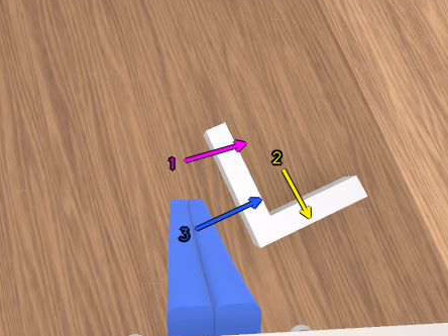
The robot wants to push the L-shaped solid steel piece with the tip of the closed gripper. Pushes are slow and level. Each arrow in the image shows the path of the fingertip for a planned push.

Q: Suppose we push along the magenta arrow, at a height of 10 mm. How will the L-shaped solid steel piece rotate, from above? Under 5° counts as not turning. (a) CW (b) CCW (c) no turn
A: a
